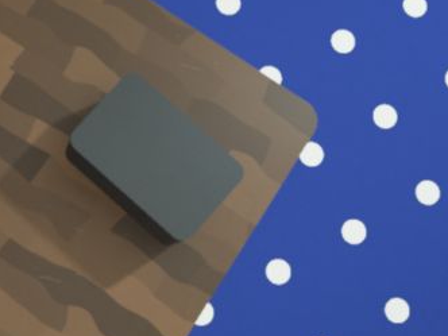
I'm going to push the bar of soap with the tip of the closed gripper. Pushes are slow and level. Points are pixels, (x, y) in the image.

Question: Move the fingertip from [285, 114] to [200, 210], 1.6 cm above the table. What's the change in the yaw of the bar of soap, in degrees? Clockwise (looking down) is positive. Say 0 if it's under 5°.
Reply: 31
